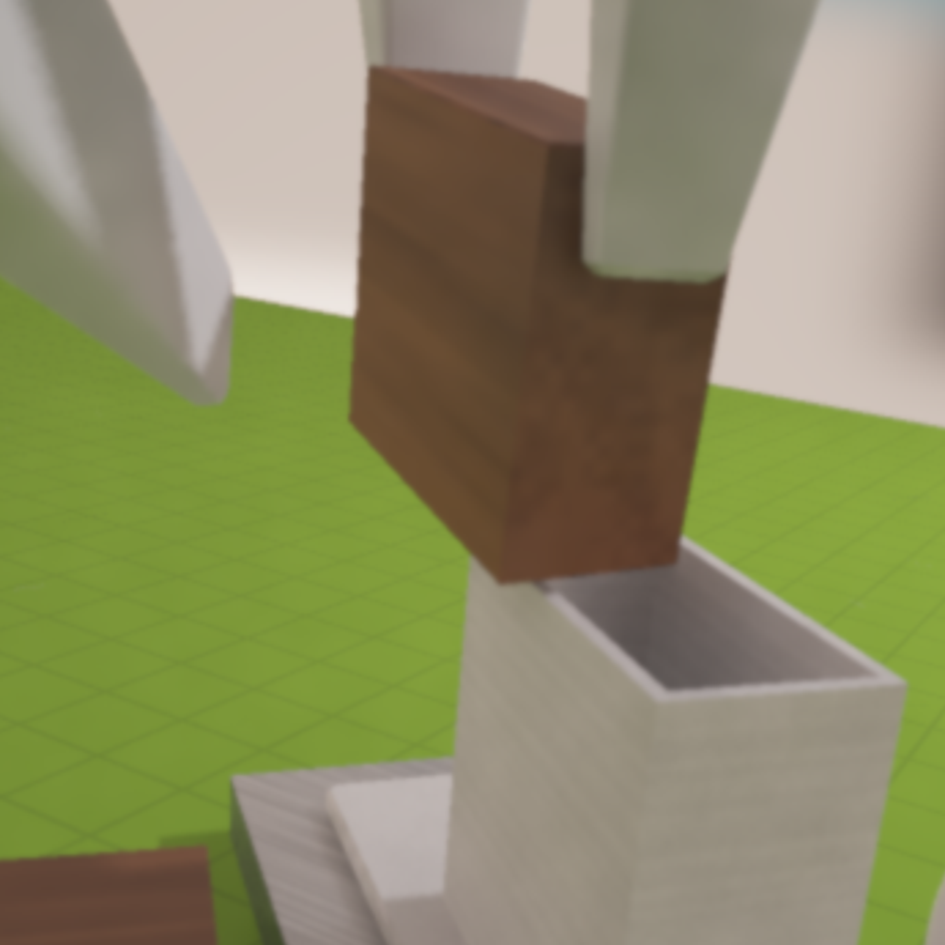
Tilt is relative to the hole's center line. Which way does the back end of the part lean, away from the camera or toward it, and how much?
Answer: Toward the camera, 8 degrees.
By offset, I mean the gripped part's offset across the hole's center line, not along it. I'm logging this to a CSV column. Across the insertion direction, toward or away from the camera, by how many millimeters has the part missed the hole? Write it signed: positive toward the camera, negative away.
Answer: -20.3
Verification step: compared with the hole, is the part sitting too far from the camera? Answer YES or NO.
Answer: YES
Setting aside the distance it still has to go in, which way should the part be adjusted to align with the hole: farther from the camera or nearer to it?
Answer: Nearer
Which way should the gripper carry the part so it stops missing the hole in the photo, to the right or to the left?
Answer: It should carry it to the right.
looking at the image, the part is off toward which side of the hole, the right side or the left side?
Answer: the left side
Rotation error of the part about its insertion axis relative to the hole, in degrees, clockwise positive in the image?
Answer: -6
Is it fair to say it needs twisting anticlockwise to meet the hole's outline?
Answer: No
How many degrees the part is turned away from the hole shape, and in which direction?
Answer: 6° counterclockwise
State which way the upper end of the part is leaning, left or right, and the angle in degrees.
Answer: Right, 2 degrees
